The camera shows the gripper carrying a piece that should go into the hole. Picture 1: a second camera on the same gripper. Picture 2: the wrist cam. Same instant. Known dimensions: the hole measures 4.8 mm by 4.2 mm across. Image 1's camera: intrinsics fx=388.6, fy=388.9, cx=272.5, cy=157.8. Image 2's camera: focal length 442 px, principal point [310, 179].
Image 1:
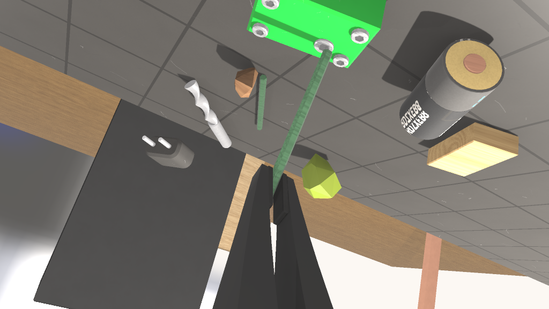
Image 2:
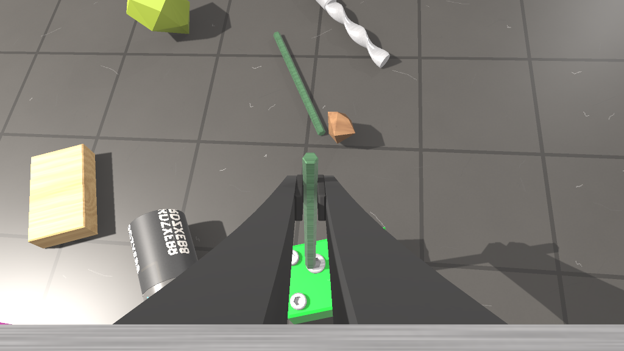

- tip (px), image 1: [328, 51]
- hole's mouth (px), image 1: [323, 47]
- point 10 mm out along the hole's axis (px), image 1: [318, 68]
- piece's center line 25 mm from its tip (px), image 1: [305, 104]
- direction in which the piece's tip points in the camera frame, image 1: [0.38, -0.90, 0.23]
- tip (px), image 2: [310, 264]
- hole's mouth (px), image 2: [315, 262]
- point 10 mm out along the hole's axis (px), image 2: [313, 256]
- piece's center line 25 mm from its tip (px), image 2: [310, 238]
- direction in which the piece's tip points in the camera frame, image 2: [0.00, 0.55, 0.84]
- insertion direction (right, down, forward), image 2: [0.09, 0.41, 0.91]
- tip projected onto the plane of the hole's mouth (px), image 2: [310, 265]
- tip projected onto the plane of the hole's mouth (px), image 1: [328, 48]
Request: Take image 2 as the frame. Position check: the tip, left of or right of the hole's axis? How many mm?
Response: 2 mm left
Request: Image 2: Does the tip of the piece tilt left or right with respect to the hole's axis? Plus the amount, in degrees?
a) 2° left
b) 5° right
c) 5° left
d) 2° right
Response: c
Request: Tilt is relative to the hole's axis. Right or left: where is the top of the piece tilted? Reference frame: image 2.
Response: right
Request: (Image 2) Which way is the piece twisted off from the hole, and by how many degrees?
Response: Clockwise, 10°
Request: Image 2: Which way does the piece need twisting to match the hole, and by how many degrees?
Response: Counterclockwise, 10°
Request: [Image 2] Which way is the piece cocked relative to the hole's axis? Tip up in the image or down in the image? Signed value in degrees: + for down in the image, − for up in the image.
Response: 8
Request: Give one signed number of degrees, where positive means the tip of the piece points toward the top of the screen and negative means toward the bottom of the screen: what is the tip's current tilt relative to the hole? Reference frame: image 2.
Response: -8
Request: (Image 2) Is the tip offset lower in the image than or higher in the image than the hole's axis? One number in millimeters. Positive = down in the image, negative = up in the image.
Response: 1
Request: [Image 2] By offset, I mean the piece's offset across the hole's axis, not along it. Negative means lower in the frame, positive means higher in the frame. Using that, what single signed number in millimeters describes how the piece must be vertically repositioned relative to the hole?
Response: +1 mm
